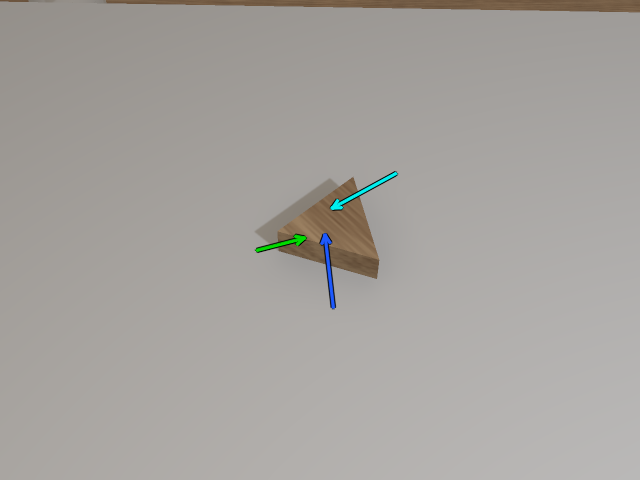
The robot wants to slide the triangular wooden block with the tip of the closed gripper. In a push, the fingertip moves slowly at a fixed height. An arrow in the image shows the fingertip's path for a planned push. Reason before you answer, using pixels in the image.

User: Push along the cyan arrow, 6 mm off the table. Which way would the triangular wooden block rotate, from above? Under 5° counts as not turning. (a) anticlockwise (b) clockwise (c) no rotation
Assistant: Center of mass: [336, 231]
Path: [395, 173] to [332, 207]
Looking along the push, its line passes 21 mm right of the center of mass.
Pushing on the right turns it counterclockwise.
Answer: a
